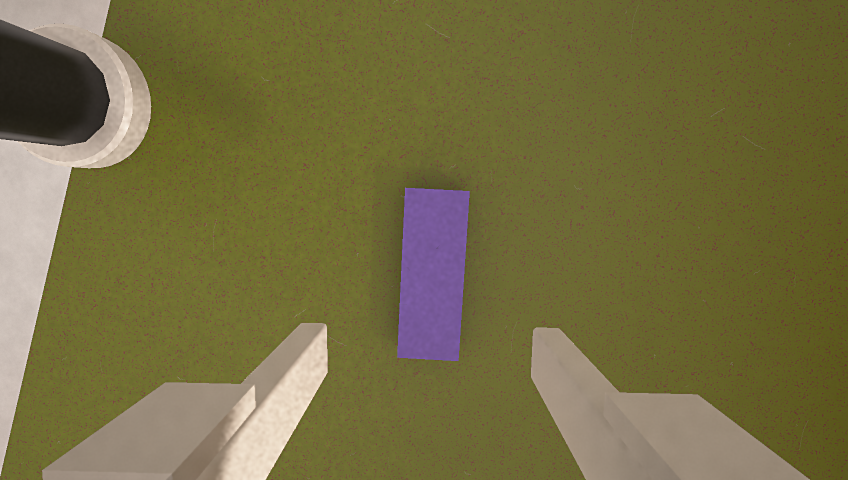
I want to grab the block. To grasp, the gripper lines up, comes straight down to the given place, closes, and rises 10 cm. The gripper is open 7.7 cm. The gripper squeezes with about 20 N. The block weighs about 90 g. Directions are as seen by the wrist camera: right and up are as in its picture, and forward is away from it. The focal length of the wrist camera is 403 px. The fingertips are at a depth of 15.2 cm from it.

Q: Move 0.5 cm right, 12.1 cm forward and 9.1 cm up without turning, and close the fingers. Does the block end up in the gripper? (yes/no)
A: no
